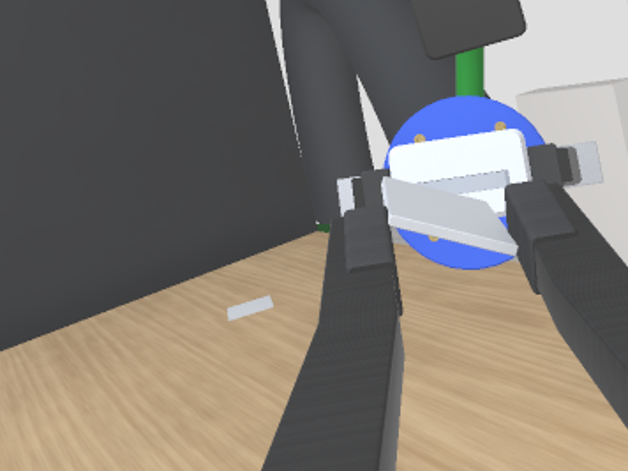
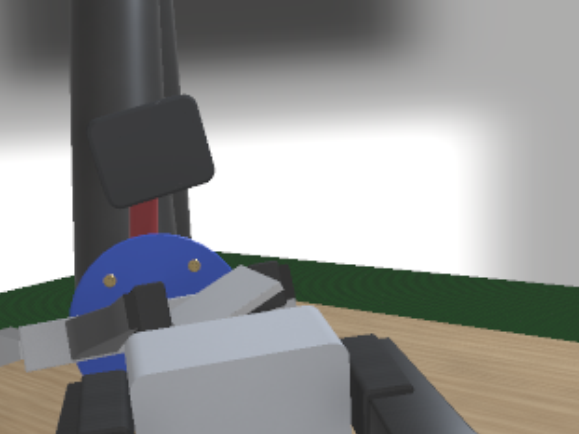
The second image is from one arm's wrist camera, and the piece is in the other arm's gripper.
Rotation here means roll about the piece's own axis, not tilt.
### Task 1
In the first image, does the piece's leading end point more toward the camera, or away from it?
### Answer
away
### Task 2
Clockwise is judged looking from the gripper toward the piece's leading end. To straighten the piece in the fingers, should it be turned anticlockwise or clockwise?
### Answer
anticlockwise
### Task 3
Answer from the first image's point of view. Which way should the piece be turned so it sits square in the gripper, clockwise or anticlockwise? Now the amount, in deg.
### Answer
anticlockwise, 23.1 deg
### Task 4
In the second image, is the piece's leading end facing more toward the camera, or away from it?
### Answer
toward
